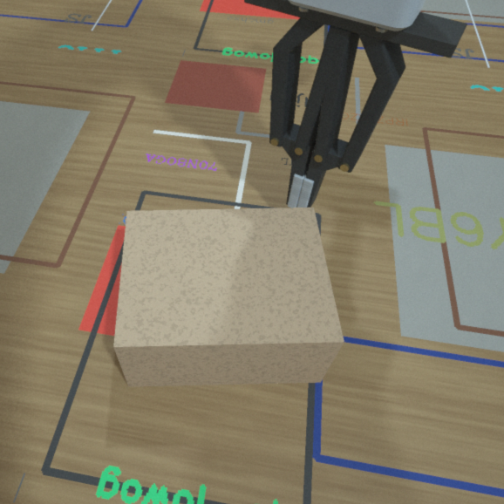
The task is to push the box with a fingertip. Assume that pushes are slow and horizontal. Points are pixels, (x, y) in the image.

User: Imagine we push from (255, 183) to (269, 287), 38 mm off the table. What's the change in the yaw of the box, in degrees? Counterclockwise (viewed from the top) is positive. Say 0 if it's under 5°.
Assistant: -35
